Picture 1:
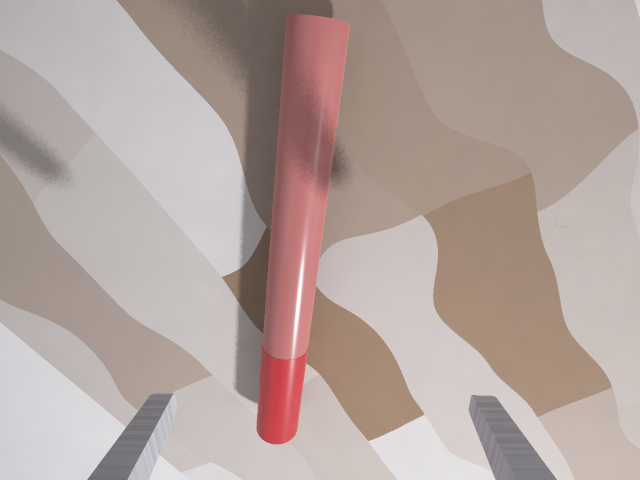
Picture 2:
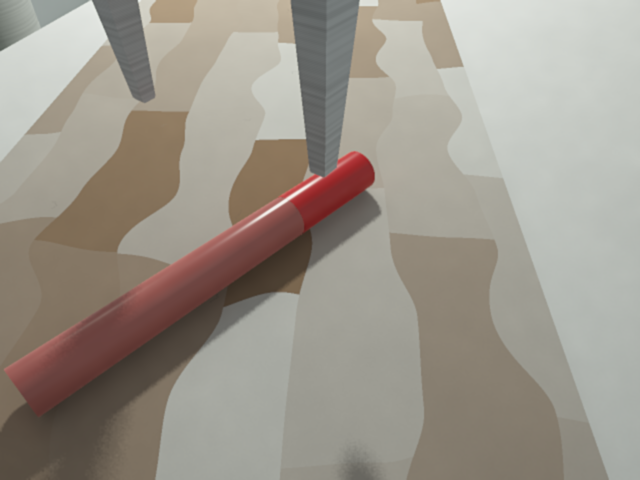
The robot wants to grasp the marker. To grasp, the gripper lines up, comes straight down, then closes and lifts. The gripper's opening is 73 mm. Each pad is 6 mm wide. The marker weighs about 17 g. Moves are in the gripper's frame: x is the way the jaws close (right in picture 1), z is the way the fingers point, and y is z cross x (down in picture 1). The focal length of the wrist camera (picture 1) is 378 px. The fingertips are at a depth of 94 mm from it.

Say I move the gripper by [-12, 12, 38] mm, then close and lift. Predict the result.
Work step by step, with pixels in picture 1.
Open fingertips: [184, 340] and [390, 341]
Their height above the table: 7 mm
Way in: clear.
The fingers overlap it by 9 mm from their tips.
Width at the pads: 16 mm
Once gripped, the pads press on it head-on.
Weight: about 17 g
Center of mass: [293, 269], 29 mm horizontally from the middle of where it's gripped
The pads can hold that.
Answer: It's held firmly, and lifts cleanly.

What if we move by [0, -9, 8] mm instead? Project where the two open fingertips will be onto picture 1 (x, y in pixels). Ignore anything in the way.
[181, 351] and [464, 352]

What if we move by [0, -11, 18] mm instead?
[192, 319] and [453, 320]
